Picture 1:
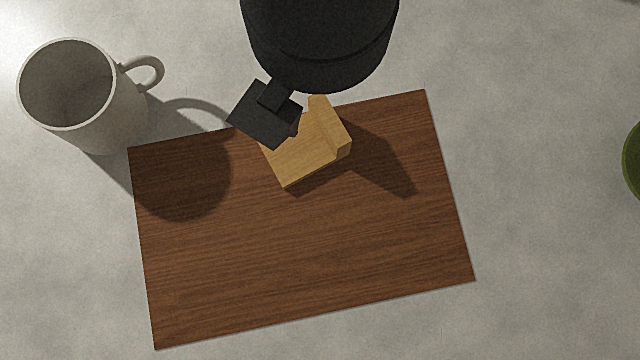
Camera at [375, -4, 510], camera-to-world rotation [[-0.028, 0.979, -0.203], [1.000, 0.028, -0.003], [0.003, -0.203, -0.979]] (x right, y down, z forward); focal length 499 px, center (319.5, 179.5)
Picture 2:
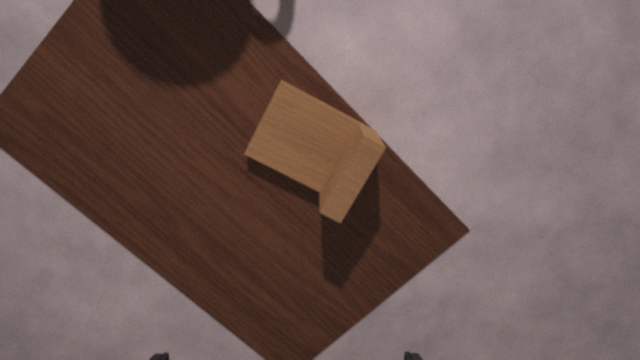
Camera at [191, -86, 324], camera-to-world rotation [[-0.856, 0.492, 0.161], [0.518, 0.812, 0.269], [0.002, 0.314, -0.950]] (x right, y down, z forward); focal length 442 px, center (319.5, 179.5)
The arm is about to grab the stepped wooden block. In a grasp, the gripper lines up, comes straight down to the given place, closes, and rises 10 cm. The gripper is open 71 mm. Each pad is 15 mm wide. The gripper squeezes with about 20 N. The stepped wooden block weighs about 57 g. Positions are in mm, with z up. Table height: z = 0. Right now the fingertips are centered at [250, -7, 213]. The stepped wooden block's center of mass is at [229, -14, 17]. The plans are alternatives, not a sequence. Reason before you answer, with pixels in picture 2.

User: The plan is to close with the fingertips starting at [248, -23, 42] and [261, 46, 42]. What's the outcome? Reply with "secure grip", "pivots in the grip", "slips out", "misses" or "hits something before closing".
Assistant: Open fingertips: [294, 166] and [331, 255]
Their height above the table: 42 mm
Way in: clear.
The fingers overlap it by 10 mm from their tips.
They meet a corner or a slope.
That's too steep for friction to hold.
Answer: slips out

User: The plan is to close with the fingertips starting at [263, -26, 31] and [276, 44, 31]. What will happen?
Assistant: Open fingertips: [274, 170] and [310, 256]
Their height above the table: 31 mm
Way in: clear.
Between the pads: nothing. They close 14 mm to the side of it.
Answer: The fingers miss it, and close on air.
